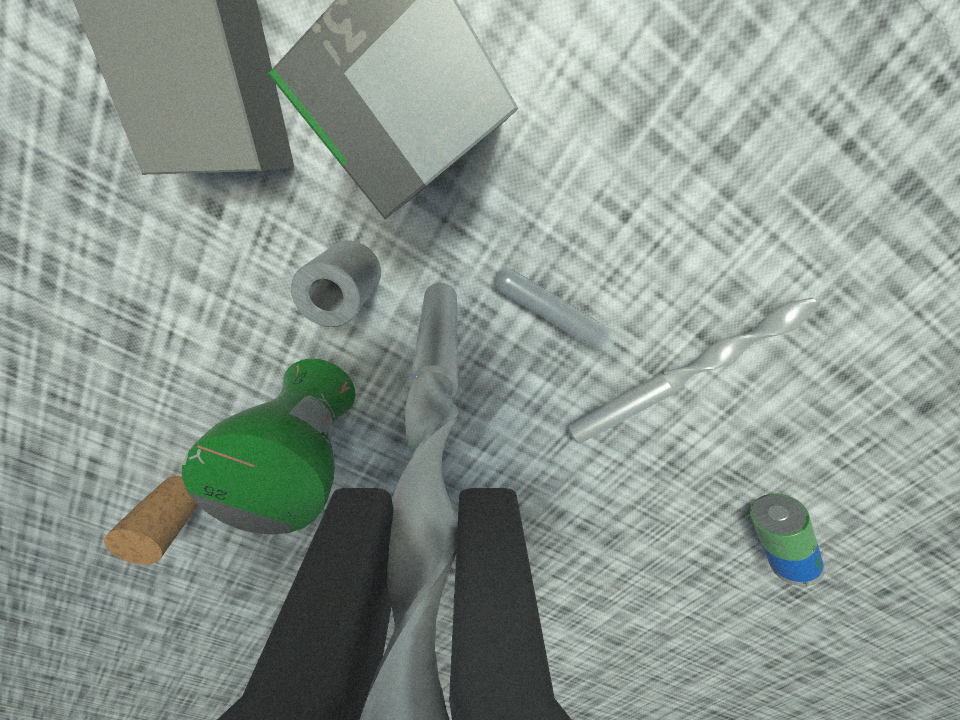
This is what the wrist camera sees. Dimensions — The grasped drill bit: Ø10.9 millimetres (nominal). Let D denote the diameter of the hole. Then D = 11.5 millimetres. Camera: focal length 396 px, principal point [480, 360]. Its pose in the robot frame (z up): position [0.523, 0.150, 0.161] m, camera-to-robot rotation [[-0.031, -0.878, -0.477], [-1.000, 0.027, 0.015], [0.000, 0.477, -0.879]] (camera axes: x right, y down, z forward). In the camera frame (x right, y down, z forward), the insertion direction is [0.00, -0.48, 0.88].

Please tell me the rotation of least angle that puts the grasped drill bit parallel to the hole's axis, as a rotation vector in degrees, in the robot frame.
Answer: [-3, 4, 0]
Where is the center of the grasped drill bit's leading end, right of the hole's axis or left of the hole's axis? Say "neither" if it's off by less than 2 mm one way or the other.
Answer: right
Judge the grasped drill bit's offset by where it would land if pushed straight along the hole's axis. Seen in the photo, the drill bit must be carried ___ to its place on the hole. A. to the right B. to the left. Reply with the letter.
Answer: B
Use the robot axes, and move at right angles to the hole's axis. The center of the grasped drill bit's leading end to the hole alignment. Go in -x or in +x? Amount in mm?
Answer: 0.9 mm +x
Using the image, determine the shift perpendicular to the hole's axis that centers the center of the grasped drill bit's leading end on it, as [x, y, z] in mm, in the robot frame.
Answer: [0.9, 39.0, 0.0]
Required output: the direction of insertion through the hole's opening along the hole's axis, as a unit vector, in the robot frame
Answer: [0.00, 0.00, -1.00]
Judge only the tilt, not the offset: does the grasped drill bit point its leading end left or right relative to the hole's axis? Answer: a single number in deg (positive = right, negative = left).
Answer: -3.1
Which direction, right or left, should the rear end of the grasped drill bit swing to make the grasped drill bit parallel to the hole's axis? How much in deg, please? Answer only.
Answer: 3.1° left
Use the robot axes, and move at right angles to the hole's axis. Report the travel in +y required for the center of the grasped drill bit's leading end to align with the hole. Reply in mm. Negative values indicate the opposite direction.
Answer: 39.0
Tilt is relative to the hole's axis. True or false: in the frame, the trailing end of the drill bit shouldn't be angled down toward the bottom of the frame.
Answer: True
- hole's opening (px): [325, 296]
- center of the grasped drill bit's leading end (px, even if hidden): [440, 297]
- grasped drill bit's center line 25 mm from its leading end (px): [438, 332]
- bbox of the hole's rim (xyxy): [307, 279, 342, 312]
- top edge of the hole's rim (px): [322, 279]
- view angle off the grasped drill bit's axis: 23.2°
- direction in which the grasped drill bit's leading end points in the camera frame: [-0.05, -0.53, 0.85]
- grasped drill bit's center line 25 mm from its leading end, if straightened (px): [432, 327]
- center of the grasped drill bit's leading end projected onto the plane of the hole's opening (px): [441, 295]
